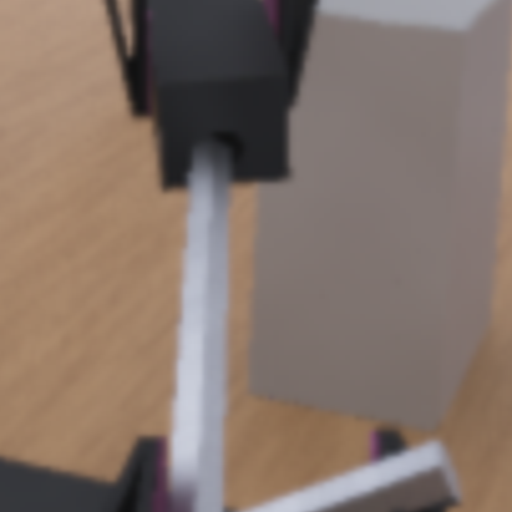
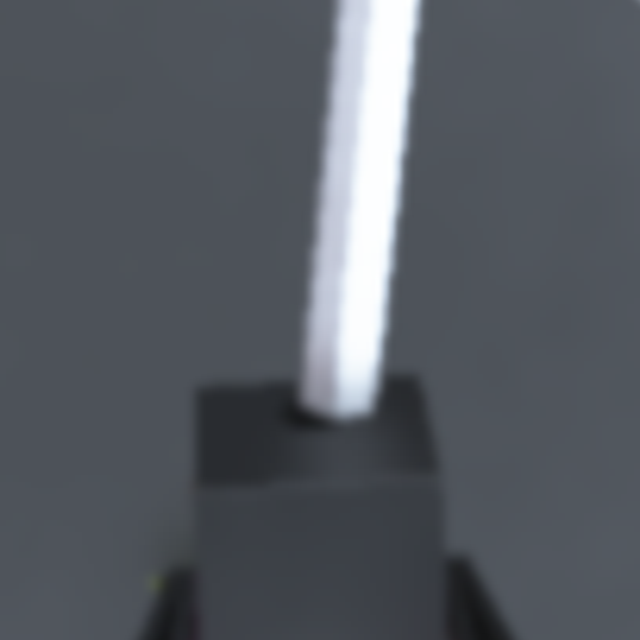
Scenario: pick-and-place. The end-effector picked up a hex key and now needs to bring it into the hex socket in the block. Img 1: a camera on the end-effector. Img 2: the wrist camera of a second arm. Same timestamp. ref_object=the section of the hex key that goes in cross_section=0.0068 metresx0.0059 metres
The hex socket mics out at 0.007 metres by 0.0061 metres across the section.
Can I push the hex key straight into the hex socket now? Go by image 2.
Not yet. Swing the hex key's rear end 7° to the left, pivoting on its tip. Roll it 24° clockwise, as seen from its rear end. Shift the hex key 2.1 mm to the left and 0.8 mm toward the viewer. Then guide it straight in.
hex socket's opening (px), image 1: [224, 149]
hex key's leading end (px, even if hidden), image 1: [211, 155]
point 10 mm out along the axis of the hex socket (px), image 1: [231, 180]
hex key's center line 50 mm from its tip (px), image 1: [201, 359]
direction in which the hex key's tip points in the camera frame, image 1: [-0.02, -0.39, 0.92]
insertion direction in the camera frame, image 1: [-0.15, -0.35, 0.92]
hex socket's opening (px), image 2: [313, 413]
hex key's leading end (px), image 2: [336, 403]
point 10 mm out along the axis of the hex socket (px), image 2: [309, 307]
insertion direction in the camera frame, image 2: [0.03, 0.97, 0.25]
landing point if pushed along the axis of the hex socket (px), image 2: [337, 408]
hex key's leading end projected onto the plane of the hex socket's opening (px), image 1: [210, 154]
